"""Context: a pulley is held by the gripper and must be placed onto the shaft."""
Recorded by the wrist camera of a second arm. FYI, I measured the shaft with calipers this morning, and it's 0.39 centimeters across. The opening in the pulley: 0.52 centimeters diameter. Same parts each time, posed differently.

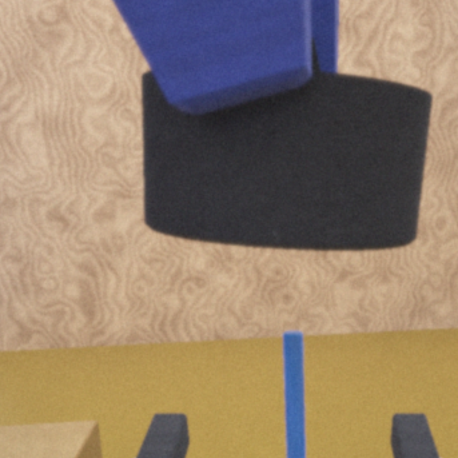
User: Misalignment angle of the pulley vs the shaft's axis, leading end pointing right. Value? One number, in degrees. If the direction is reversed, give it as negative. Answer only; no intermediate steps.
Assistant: -5
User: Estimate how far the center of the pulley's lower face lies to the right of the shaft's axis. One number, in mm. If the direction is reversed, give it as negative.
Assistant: -1.5
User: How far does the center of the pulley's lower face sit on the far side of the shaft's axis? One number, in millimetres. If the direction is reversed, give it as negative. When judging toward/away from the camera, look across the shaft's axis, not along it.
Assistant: -10.0
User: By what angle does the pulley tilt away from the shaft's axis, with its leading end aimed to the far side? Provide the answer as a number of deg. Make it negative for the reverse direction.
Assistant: 2

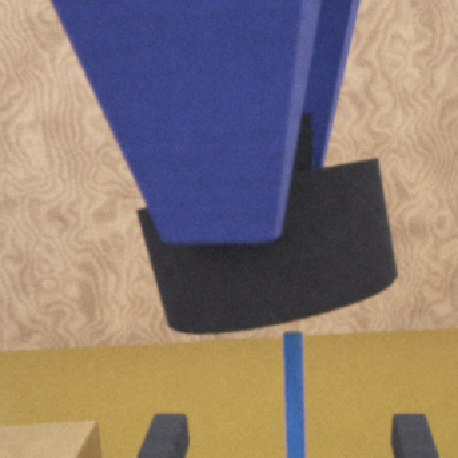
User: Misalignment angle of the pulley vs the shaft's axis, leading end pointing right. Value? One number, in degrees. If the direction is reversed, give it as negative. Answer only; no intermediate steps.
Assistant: 11
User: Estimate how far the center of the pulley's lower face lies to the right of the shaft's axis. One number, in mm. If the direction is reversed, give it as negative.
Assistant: -1.7
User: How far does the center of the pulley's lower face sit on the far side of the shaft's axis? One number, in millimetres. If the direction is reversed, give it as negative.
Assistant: 1.3

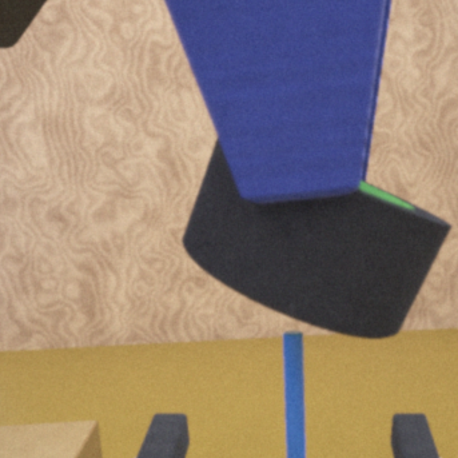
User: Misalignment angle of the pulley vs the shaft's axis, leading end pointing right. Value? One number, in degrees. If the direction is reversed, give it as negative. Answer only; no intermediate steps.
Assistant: -24
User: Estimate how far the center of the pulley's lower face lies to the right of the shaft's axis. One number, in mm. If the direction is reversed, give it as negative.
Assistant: 0.2
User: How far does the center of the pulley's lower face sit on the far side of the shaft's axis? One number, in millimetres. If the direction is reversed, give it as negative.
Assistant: 2.0
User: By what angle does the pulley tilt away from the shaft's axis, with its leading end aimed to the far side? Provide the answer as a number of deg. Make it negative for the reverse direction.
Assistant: 6

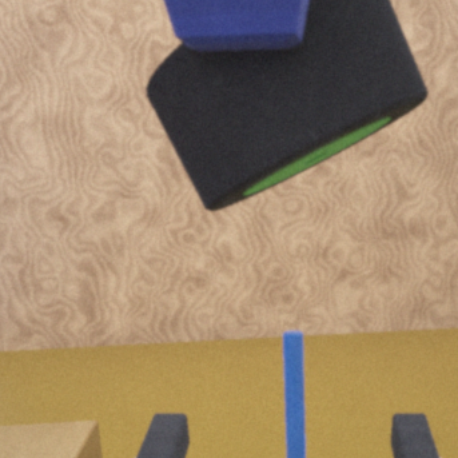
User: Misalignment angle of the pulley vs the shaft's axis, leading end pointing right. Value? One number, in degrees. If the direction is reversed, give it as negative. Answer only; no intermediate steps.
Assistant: 25
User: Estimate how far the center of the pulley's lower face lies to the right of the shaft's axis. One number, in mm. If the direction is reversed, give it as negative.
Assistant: 5.0
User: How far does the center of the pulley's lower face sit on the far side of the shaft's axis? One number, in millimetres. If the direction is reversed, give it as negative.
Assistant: 2.4
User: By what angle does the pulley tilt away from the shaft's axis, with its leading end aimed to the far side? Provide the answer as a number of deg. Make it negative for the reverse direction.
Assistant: -2

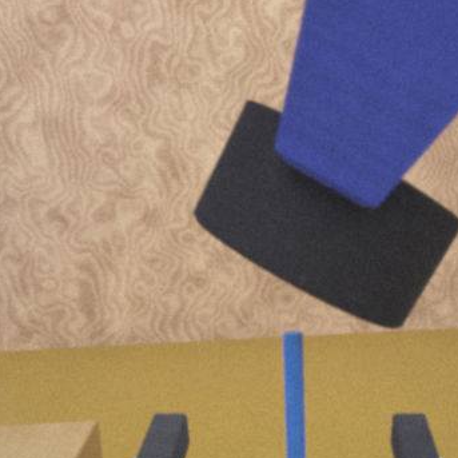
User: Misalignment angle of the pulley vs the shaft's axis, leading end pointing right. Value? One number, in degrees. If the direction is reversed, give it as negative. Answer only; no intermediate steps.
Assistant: -30
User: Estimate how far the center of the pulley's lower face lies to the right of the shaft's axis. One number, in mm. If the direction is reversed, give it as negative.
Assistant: 1.4
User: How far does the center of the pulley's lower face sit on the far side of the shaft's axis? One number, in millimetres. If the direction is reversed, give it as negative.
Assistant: 1.6

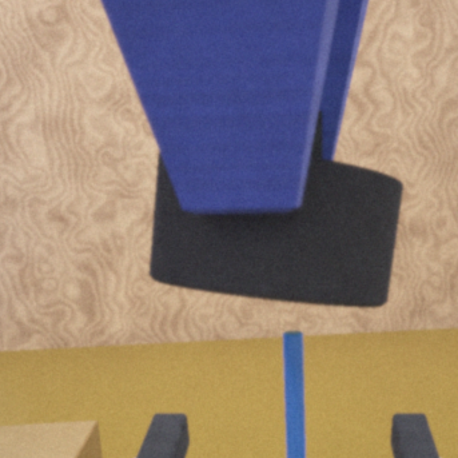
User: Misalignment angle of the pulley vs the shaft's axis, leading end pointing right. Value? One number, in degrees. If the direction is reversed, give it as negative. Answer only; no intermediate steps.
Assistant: -8
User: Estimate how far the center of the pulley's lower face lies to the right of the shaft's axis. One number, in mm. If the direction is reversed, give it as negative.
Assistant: -4.2
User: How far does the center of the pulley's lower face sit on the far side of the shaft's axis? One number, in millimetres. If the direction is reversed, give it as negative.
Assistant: 0.5
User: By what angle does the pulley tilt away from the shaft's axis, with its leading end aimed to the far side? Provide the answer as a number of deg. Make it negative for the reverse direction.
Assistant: -6

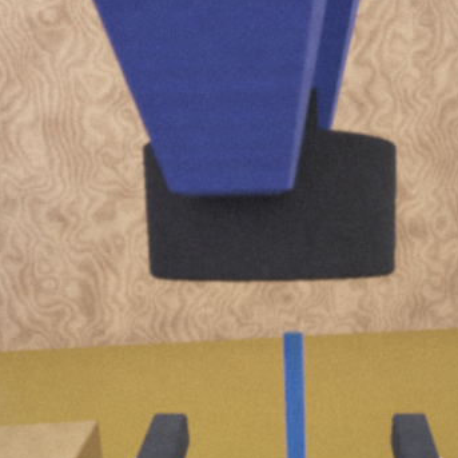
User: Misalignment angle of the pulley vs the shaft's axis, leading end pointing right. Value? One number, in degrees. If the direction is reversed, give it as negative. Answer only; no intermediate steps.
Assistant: -1
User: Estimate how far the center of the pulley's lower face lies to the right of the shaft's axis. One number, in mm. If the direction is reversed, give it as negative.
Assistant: -3.3
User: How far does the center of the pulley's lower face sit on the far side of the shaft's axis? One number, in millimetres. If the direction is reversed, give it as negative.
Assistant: -1.4
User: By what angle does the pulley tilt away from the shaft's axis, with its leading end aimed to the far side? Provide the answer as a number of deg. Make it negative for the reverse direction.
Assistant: -5

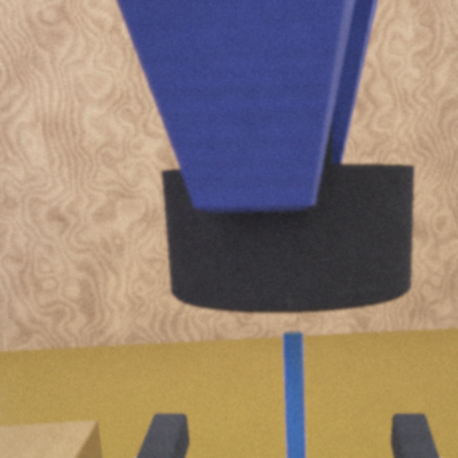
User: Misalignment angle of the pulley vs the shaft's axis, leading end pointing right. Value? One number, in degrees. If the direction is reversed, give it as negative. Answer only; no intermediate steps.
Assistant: 0
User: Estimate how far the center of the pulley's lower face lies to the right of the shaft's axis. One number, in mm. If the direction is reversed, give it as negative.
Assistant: 0.0
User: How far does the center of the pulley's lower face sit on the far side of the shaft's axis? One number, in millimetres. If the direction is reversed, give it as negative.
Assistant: 0.0
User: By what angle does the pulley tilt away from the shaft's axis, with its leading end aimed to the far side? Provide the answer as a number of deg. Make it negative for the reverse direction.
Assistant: 0
